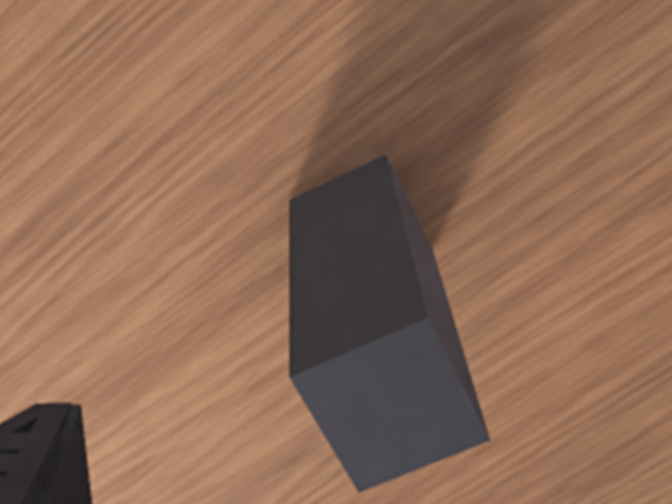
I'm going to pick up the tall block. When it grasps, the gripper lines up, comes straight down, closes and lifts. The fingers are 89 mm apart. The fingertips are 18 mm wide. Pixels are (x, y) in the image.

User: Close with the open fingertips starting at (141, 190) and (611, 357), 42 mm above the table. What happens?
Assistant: It's held firmly, and lifts cleanly.
